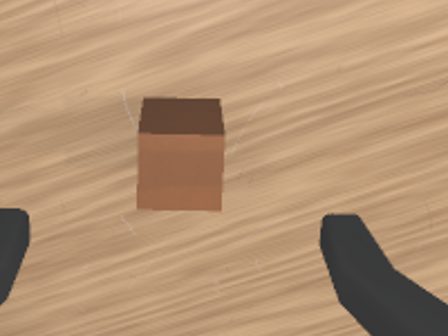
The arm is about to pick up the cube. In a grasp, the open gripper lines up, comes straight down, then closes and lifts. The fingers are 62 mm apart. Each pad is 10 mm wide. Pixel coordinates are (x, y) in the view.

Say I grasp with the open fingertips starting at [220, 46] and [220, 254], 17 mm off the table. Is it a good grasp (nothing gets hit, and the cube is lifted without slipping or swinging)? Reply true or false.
true
